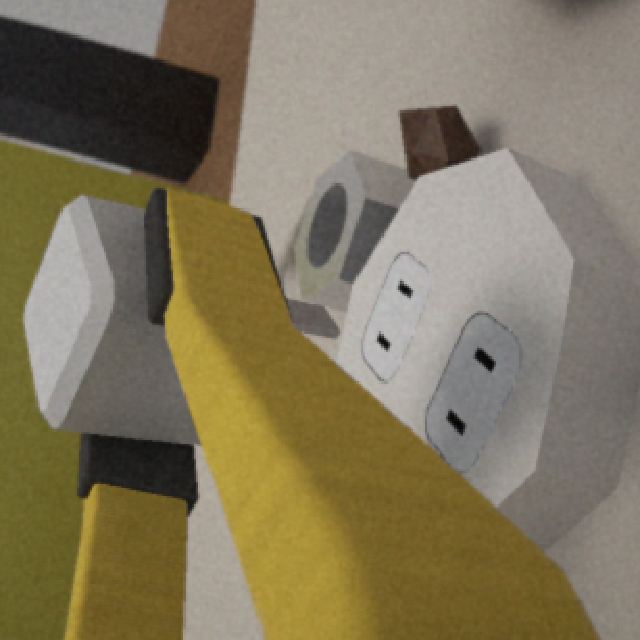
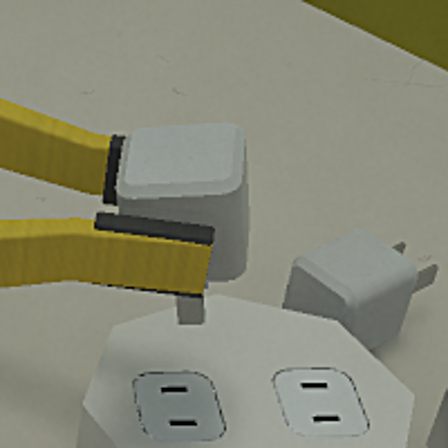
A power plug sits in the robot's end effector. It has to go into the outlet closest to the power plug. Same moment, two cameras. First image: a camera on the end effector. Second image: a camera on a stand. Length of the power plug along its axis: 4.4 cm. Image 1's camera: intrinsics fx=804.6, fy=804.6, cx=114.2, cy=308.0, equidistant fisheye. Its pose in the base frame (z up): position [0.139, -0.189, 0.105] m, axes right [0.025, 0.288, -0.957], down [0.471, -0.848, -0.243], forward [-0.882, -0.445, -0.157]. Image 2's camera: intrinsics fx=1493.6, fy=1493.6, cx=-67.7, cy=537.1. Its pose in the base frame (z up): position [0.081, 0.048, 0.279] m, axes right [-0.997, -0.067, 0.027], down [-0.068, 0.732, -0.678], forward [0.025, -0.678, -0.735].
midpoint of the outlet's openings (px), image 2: (178, 405)

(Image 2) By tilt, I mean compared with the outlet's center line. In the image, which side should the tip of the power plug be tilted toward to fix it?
Left
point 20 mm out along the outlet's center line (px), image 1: (377, 367)

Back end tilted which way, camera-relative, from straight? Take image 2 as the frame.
Toward the camera.

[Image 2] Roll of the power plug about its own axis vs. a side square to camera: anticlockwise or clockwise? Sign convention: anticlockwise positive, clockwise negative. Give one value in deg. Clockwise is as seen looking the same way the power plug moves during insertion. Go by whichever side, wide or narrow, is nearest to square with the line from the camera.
-7
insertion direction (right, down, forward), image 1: [0.96, 0.24, 0.16]
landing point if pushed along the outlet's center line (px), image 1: (473, 394)
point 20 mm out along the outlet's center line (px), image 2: (190, 346)
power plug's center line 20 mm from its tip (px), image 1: (206, 333)
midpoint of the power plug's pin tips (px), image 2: (193, 305)

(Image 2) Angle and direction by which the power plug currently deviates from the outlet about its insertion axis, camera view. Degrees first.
15° clockwise
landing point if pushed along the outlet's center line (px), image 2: (174, 406)
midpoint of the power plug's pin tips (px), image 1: (313, 353)
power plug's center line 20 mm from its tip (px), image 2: (188, 240)
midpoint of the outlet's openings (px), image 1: (470, 391)
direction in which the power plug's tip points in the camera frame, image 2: [0.20, 0.64, 0.74]
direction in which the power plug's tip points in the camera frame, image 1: [0.91, 0.17, 0.37]
